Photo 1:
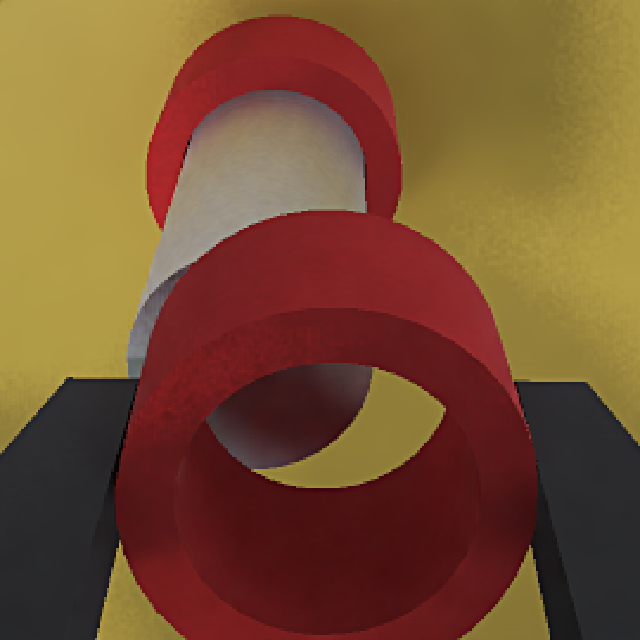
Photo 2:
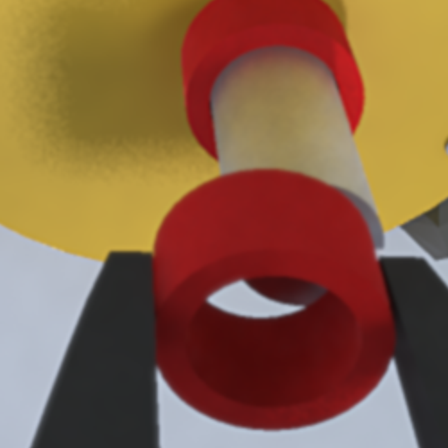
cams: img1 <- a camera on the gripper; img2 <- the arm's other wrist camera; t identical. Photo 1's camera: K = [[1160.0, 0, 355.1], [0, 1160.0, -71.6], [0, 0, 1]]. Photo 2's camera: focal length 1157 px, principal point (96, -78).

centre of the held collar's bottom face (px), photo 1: (325, 374)
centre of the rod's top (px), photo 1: (250, 362)
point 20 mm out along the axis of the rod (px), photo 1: (225, 558)
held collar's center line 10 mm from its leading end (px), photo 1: (327, 458)
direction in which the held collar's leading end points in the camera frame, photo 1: [-0.04, -0.19, 0.98]
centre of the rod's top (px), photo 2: (307, 246)
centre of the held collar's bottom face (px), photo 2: (262, 256)
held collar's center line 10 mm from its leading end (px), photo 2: (269, 315)
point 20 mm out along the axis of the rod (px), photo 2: (334, 366)
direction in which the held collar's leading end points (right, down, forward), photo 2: [0.05, -0.42, 0.91]
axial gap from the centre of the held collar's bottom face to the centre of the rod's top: 1.8 mm
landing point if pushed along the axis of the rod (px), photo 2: (260, 246)
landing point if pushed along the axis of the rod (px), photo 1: (325, 360)
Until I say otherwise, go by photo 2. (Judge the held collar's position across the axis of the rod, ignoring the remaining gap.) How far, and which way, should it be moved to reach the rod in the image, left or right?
5.7 mm right
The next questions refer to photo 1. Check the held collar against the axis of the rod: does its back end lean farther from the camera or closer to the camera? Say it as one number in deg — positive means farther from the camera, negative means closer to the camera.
-2
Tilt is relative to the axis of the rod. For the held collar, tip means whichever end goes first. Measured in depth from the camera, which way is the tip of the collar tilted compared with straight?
Away from the camera
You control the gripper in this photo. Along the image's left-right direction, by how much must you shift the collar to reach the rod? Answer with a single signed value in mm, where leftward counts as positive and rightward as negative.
+5.7 mm
